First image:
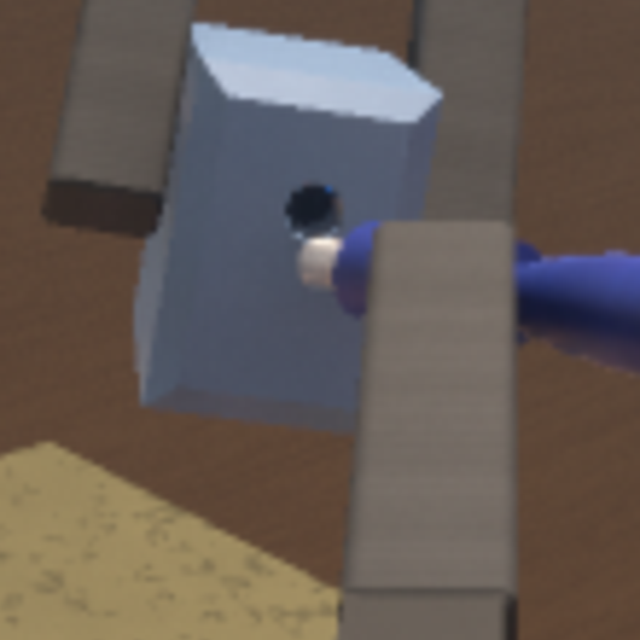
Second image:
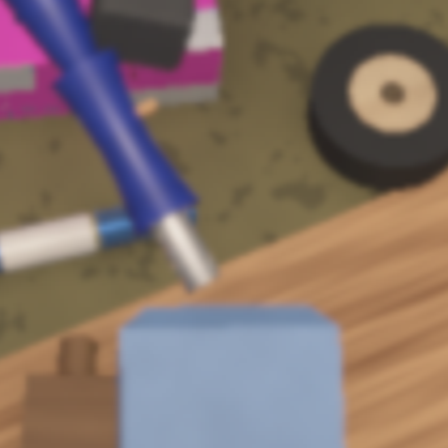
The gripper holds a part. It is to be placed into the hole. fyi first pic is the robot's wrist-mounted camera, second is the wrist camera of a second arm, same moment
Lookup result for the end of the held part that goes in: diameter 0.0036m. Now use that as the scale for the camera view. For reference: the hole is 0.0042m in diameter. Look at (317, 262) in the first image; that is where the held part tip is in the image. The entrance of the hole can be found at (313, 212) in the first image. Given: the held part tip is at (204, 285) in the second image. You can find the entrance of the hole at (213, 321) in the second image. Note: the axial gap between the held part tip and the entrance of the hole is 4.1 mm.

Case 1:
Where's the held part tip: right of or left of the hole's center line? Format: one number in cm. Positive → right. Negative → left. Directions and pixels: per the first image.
0.0
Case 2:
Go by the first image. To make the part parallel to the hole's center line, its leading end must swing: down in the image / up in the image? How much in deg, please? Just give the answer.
1.8° up
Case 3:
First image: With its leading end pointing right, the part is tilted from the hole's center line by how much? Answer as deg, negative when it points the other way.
-29.7
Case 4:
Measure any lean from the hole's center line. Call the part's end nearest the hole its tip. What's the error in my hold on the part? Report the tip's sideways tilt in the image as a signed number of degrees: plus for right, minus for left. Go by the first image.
-29.7°
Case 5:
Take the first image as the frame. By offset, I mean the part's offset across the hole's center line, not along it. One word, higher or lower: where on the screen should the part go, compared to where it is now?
higher
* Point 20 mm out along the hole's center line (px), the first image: (337, 252)
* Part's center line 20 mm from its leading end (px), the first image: (481, 289)
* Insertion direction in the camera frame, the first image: [-0.18, 0.02, 0.98]
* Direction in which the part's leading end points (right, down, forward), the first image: [-0.64, 0.05, 0.76]
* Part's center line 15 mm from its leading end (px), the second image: (126, 146)
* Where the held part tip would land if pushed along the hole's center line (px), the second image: (205, 328)
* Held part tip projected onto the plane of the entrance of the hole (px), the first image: (313, 254)
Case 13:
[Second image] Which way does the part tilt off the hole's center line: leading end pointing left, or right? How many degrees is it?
28.4° right
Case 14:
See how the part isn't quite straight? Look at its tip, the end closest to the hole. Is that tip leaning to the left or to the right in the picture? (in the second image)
Right
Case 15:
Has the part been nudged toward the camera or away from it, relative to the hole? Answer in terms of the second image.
Away from it
